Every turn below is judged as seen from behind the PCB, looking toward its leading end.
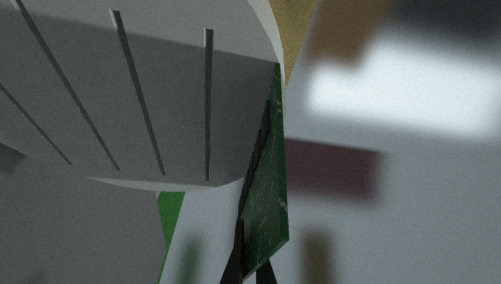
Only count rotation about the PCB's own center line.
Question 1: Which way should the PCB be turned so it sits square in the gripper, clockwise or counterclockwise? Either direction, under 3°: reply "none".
Counterclockwise

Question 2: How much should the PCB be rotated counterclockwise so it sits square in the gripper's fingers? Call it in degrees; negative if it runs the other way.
10.2
